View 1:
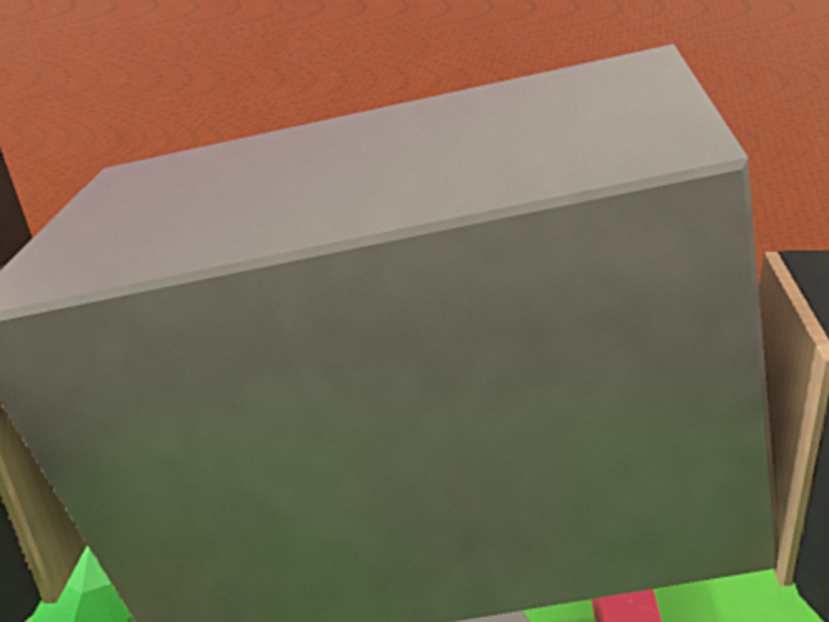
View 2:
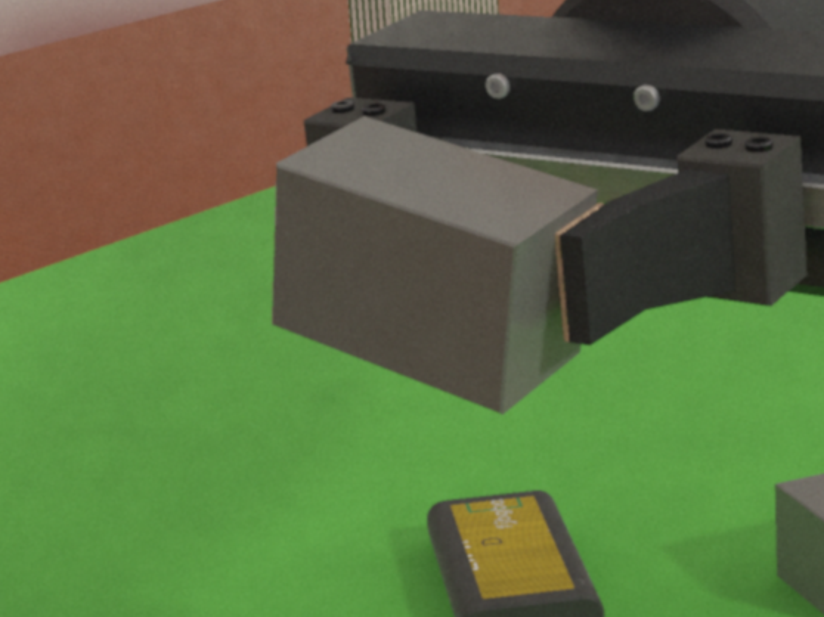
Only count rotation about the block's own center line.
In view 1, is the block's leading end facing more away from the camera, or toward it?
Away

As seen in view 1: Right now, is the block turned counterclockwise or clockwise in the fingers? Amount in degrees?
11 degrees counterclockwise

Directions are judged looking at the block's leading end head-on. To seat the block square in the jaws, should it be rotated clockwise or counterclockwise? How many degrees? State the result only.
11 degrees counterclockwise

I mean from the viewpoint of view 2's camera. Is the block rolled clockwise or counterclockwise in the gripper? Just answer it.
Clockwise
